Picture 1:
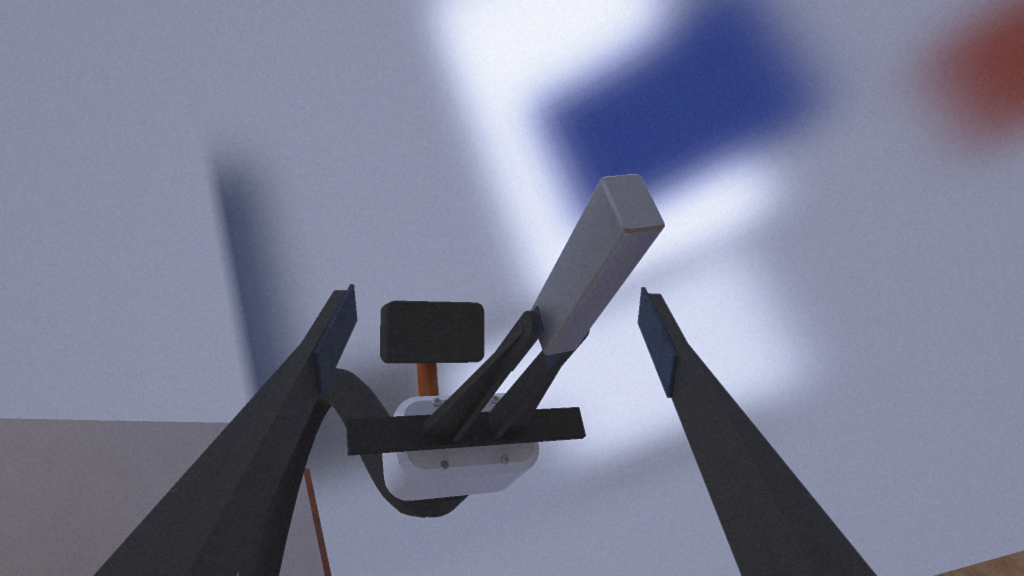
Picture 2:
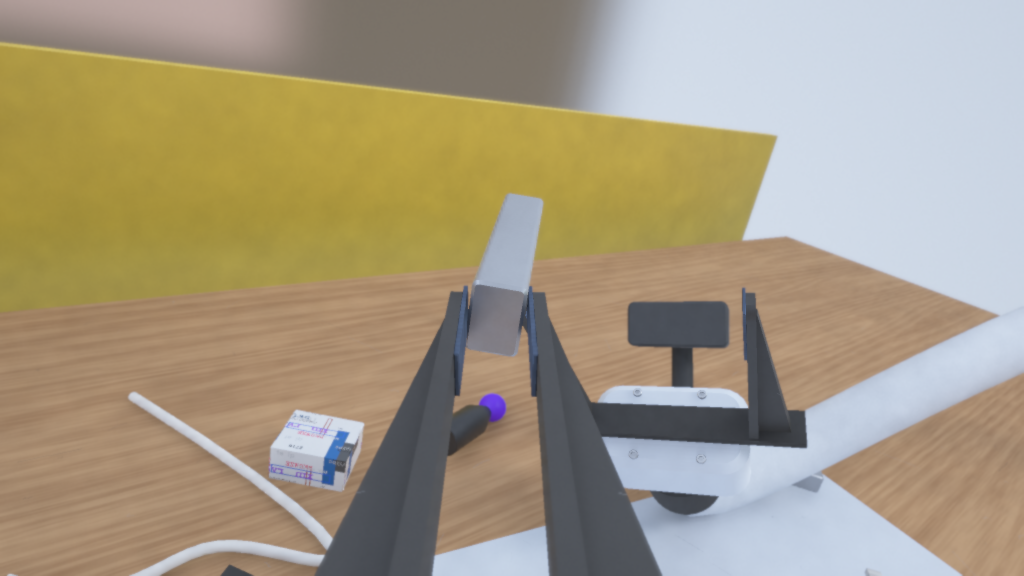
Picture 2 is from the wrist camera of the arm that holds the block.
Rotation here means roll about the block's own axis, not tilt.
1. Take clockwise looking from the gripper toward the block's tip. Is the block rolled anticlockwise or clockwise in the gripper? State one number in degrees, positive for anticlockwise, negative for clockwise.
-8

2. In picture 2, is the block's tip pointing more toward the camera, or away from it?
Away

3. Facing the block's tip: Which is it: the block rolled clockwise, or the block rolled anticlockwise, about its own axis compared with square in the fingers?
Anticlockwise
